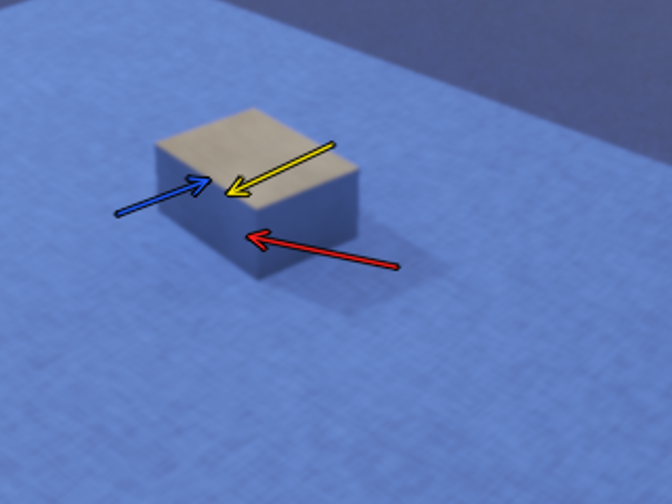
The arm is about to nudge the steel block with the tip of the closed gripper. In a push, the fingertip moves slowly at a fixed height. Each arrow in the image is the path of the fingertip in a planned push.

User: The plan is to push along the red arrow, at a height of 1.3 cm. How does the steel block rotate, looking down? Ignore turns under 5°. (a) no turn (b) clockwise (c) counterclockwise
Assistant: b
